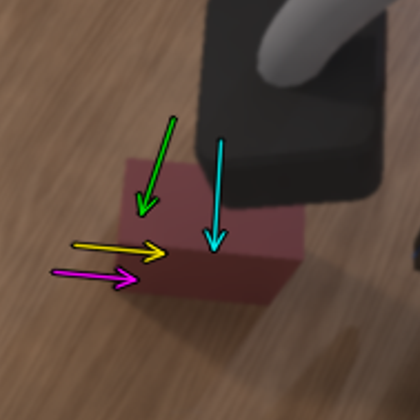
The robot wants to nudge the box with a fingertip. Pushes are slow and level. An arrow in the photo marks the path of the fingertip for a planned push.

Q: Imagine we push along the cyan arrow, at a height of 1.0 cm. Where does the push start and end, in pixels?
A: From (221, 140) to (214, 249)

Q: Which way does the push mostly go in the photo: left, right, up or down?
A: down

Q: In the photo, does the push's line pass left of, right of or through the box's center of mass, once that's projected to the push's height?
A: Right of it

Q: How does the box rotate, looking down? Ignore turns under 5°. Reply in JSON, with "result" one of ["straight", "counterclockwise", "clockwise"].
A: {"result": "clockwise"}
